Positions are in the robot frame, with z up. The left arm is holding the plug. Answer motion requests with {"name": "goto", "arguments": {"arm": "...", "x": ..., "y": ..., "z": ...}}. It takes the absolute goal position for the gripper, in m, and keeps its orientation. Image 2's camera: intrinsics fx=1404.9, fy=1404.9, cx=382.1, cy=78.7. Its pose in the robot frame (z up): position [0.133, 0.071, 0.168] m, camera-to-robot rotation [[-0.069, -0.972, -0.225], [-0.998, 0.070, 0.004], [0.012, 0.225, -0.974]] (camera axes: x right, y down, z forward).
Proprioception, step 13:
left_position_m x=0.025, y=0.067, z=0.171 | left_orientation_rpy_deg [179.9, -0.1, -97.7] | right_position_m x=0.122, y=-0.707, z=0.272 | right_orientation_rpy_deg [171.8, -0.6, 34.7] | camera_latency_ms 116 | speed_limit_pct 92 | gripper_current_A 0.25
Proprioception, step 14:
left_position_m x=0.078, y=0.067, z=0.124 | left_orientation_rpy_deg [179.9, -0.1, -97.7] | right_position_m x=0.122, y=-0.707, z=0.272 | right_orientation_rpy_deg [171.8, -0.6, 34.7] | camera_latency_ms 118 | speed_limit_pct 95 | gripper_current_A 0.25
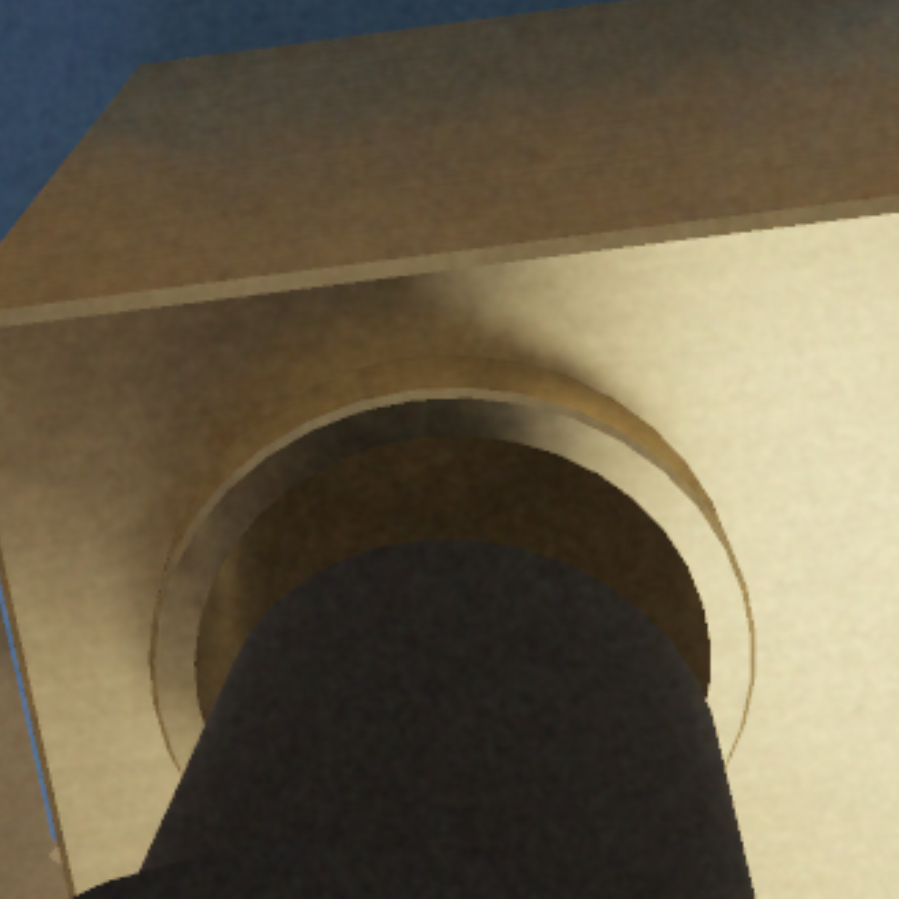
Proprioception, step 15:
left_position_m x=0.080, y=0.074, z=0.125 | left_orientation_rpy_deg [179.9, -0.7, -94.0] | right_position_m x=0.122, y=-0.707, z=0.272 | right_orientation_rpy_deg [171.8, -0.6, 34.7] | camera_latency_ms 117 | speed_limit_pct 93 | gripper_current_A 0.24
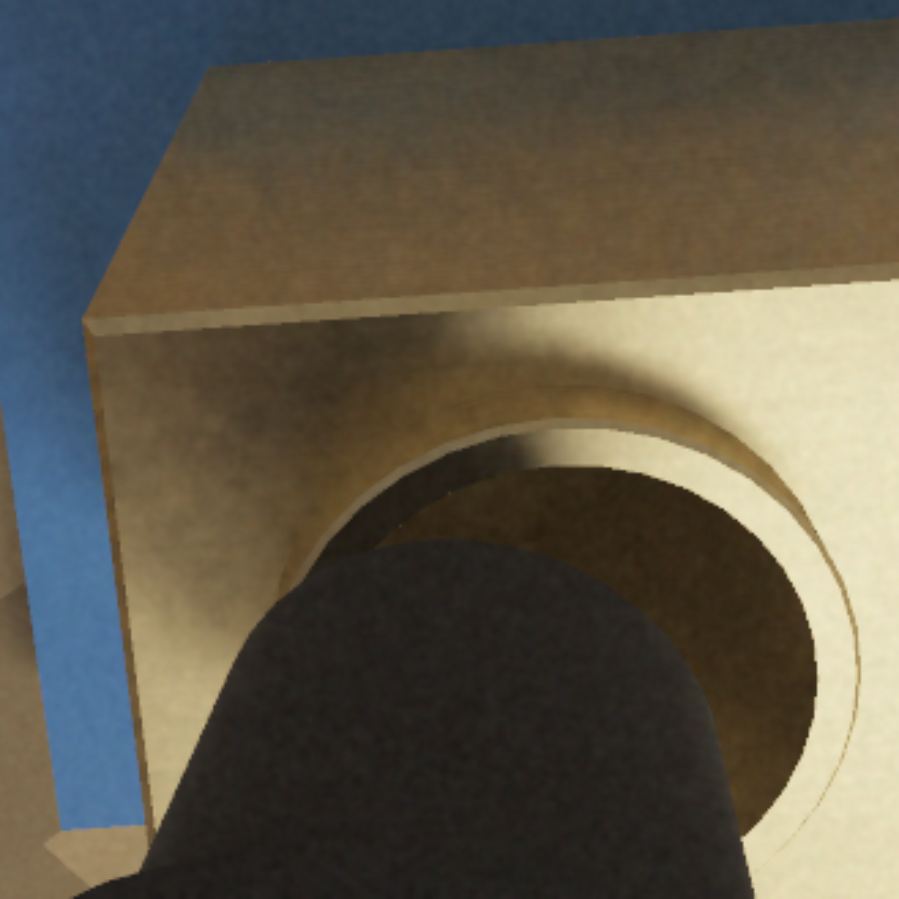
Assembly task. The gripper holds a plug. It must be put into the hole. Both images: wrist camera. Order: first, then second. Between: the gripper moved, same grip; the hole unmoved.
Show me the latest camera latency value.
117 ms
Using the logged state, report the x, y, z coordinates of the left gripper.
x=0.080, y=0.074, z=0.125
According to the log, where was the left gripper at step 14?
x=0.078, y=0.067, z=0.124
